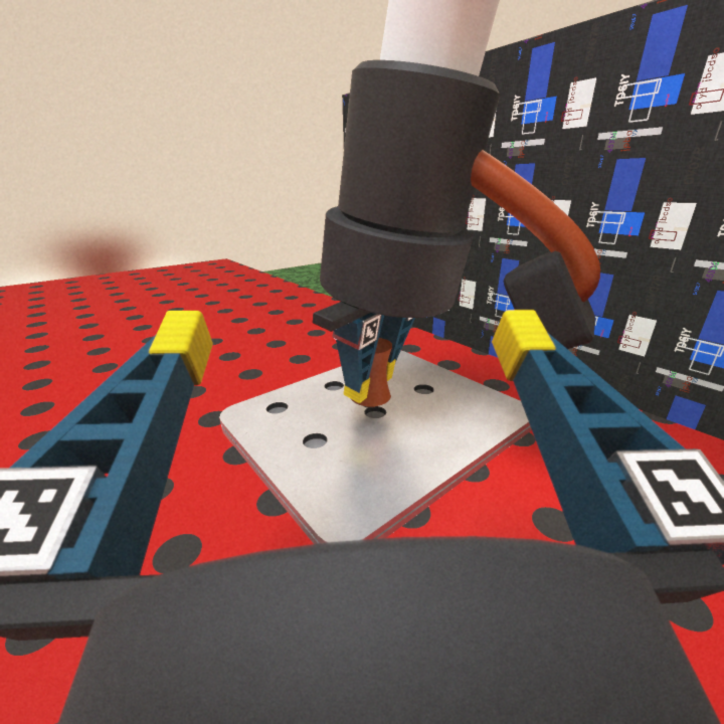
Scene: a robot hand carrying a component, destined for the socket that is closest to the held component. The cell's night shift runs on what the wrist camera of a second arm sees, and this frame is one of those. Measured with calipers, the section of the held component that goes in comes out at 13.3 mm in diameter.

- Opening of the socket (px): [375, 412]
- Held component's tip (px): [370, 403]
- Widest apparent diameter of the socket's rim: 22 px
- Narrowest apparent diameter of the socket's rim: 12 px
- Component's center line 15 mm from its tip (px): [370, 383]
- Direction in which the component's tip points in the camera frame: [0.01, 0.90, 0.43]
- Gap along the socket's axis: 7.1 mm
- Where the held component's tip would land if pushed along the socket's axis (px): [370, 412]
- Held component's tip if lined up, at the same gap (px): [375, 403]
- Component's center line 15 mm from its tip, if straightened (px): [370, 383]

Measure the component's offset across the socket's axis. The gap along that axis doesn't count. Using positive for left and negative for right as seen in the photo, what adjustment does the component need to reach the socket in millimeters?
-3.3 mm

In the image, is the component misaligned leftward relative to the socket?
Yes

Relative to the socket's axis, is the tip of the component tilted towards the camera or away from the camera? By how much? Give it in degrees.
0°

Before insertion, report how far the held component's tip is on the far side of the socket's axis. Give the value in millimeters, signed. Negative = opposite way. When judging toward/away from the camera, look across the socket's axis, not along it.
+0.2
